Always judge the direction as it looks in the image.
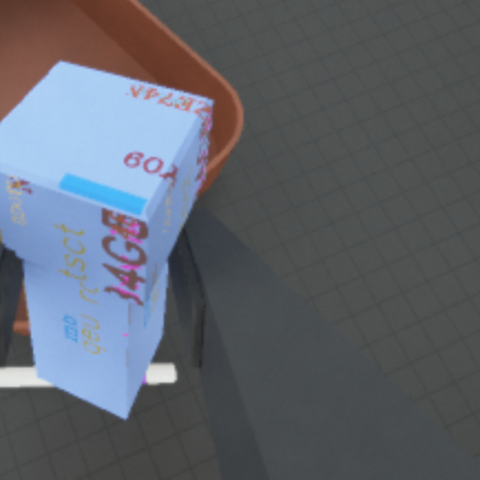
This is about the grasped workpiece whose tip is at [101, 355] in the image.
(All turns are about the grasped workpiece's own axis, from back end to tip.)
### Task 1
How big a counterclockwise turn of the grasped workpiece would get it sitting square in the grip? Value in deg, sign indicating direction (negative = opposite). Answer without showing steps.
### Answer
+26
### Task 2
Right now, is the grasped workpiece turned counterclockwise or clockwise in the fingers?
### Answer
clockwise
